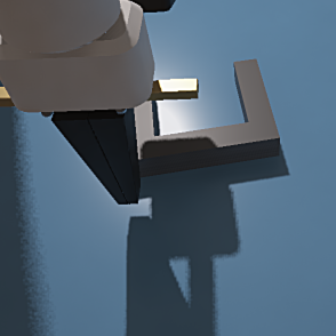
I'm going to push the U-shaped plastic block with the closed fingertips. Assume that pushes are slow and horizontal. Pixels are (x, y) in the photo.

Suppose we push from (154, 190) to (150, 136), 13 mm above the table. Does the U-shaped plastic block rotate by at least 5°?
Yes
